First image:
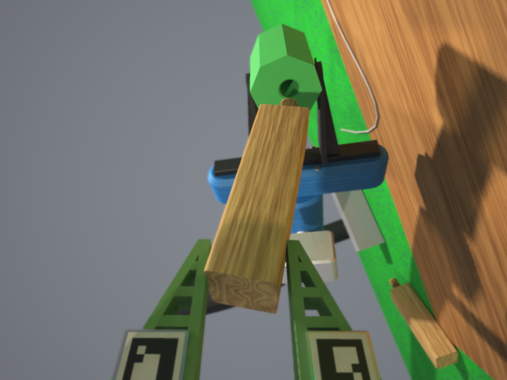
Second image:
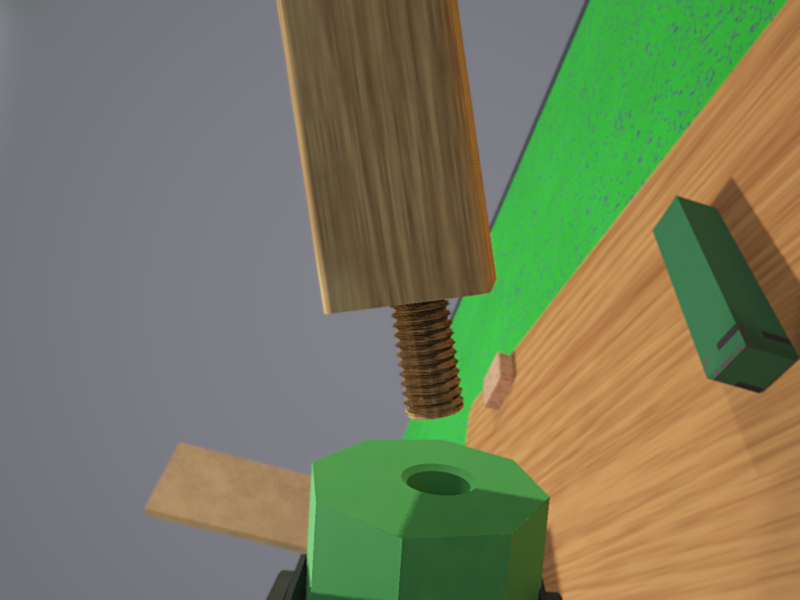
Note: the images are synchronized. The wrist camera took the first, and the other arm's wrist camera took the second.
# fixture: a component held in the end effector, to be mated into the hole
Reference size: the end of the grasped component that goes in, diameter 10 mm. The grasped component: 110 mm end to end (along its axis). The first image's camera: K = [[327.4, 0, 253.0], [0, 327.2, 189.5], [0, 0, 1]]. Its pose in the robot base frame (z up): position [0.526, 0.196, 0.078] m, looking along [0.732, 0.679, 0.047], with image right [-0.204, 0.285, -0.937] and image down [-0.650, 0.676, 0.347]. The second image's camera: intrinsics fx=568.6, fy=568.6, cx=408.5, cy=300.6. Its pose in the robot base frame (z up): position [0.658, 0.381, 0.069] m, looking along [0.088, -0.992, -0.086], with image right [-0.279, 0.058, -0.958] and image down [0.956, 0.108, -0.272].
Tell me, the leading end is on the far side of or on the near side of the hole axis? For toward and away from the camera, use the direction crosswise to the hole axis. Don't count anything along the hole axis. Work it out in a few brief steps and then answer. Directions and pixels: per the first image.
The first image: leading end at (288, 105), hole at (289, 89)
The second image: leading end at (435, 410), hole at (438, 478)
Let g be the gap along the axis, d the offset away from the first image's camera, and s the offset to the right in the first image
s ≈ -1.7 mm
In the first image it looks 8.1 mm out along the axis: 0.48 g + 0.88 d + 0.01 s = 8.1
In the second image it looks 10.5 mm out along the axis: 0.92 g - 0.39 d + 0.03 s = 10.5
Solving: g = 12.5 mm, d = 2.4 mm
Answer: far side

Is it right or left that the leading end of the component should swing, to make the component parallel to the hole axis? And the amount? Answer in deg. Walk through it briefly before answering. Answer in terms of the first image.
Leading end at (288, 105)
50 mm back along its center line: (273, 167)
If it were straight, that would be at (297, 165)
The difference has a component of 24.6 px left
At about 2.29 px/mm, that's 24.6 / 2.29 = 10.7 mm
Its back end leans asin(10.7 / 50) = 12° that way, so its leading end points right
Answer: 12° left
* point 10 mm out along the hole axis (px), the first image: (291, 98)
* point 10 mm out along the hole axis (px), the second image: (443, 421)
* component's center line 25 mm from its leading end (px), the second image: (412, 258)
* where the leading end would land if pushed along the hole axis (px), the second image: (429, 483)
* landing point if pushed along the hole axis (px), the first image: (287, 93)
